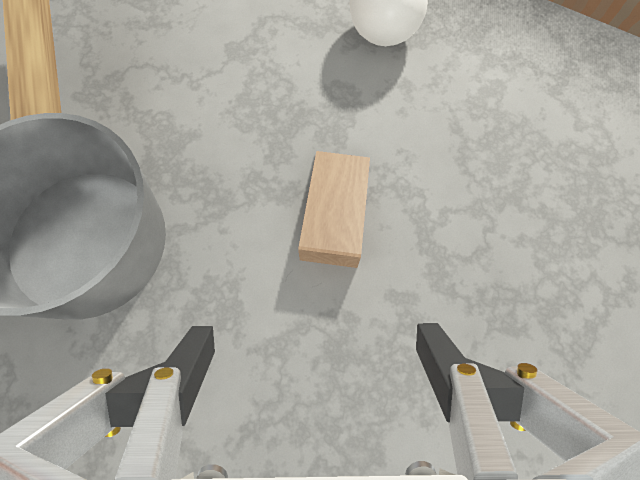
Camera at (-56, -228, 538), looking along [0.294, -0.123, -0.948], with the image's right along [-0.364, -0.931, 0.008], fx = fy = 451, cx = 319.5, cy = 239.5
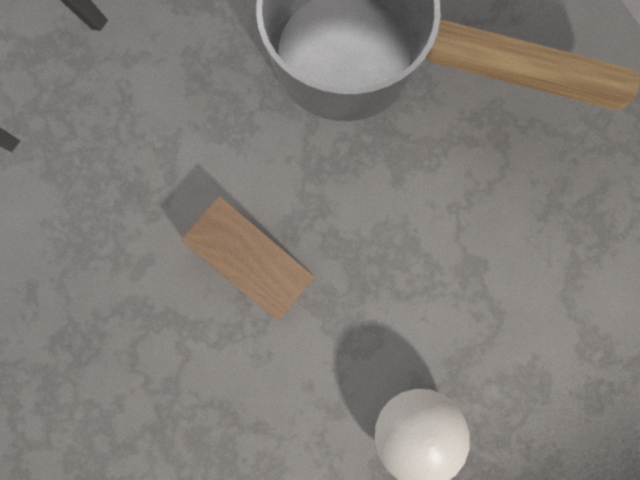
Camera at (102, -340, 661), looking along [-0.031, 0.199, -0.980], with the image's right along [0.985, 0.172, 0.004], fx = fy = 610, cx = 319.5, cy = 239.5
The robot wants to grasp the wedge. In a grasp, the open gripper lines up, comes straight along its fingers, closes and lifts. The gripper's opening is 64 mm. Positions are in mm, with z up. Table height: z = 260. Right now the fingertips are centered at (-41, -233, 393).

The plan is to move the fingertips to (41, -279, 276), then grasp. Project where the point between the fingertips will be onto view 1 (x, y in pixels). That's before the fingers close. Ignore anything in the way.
(336, 207)

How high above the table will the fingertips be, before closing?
16 mm

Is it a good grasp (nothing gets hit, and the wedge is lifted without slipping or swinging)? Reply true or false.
true

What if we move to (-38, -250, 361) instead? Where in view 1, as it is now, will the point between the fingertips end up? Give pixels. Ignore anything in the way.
(353, 323)

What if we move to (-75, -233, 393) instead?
(357, 448)
